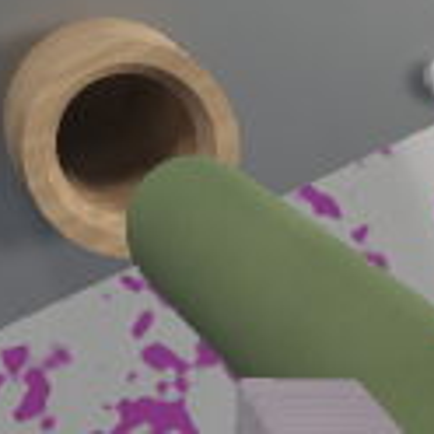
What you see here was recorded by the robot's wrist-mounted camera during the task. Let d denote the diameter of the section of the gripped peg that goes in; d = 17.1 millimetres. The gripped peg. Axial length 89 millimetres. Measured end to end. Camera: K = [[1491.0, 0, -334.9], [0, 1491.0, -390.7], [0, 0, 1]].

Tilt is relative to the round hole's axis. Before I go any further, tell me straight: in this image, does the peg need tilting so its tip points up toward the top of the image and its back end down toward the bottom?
Yes

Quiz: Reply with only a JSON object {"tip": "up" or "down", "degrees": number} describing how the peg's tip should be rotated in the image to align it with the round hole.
{"tip": "up", "degrees": 6}

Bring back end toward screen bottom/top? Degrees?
Toward screen bottom, 6°
